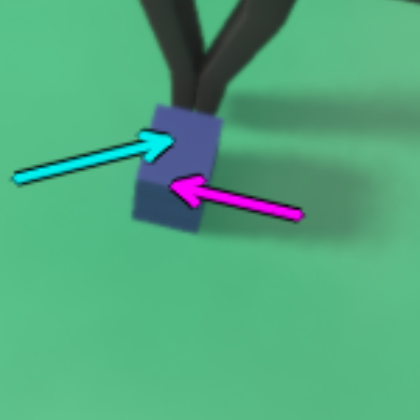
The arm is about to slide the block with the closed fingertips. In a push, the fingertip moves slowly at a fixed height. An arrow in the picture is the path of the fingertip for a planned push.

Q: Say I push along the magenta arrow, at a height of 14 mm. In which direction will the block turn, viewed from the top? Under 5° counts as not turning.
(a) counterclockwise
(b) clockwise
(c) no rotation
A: b
